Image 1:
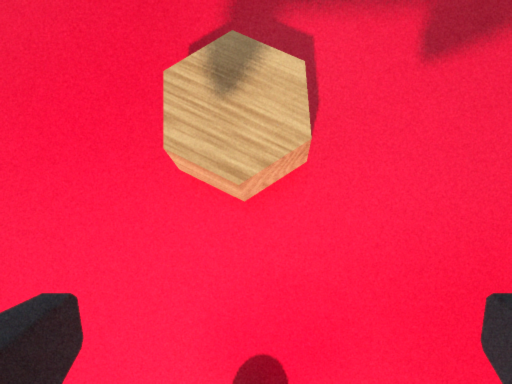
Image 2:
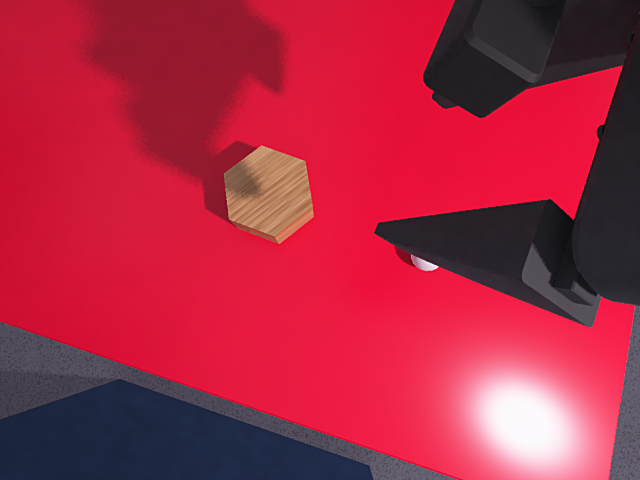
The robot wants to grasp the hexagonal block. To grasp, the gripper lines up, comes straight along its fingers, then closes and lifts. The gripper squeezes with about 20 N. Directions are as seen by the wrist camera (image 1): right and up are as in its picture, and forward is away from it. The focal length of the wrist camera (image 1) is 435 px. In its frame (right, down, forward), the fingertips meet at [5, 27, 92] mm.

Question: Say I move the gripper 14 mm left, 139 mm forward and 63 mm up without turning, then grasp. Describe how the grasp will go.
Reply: It's held firmly, and lifts cleanly.
